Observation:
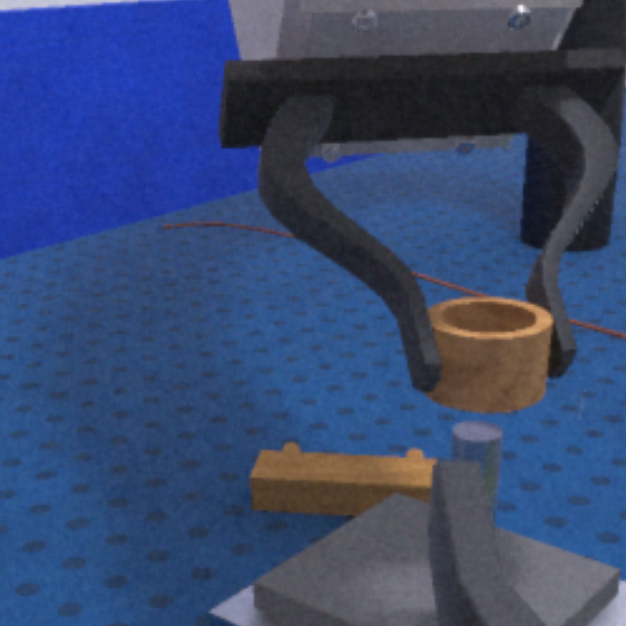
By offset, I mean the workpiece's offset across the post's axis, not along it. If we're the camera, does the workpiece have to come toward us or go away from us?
away from us
